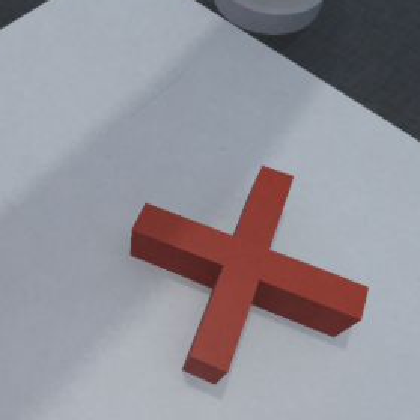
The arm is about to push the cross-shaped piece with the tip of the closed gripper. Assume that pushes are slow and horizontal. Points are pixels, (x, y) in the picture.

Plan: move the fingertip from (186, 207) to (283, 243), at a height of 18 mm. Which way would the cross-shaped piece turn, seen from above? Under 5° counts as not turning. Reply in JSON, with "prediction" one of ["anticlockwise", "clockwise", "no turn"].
{"prediction": "clockwise"}
